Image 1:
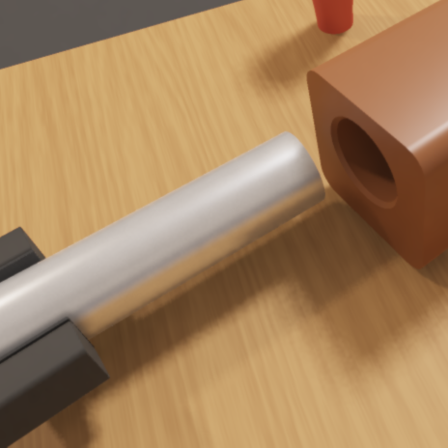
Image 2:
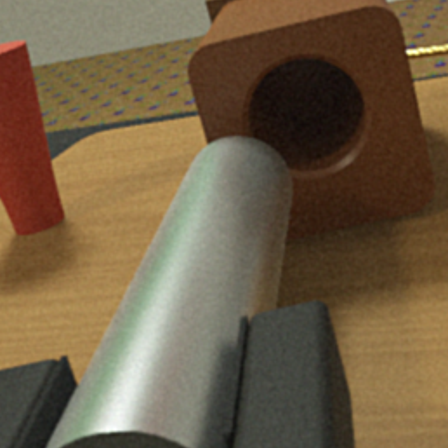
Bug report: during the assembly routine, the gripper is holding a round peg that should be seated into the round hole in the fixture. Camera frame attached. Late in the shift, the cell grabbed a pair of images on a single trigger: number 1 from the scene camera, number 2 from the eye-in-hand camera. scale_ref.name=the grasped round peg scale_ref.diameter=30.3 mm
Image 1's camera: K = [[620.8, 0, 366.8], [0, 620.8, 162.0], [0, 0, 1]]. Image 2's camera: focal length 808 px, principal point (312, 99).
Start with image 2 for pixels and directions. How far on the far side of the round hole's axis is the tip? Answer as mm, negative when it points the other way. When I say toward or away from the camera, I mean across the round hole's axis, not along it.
19.0
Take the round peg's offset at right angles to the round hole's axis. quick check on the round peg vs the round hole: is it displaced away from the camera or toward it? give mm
away from the camera, 19.0 mm
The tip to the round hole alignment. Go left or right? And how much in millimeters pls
right, 16.9 mm
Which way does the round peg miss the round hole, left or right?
left
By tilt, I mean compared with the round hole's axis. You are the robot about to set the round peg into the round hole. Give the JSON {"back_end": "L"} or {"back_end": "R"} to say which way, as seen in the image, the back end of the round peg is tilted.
{"back_end": "L"}
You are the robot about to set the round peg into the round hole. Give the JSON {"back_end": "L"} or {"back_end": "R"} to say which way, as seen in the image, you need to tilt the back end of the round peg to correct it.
{"back_end": "R"}
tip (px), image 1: (303, 166)
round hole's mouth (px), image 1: (362, 163)
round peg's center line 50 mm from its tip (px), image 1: (184, 233)
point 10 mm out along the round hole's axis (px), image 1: (340, 177)
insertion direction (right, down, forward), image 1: [0.78, -0.50, 0.38]
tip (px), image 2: (239, 186)
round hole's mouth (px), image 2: (307, 117)
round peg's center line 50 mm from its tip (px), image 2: (212, 270)
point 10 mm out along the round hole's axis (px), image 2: (307, 127)
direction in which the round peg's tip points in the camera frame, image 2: [0.03, -0.27, 0.96]
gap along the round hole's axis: 12.2 mm
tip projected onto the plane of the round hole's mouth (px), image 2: (242, 171)
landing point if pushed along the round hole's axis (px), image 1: (328, 150)
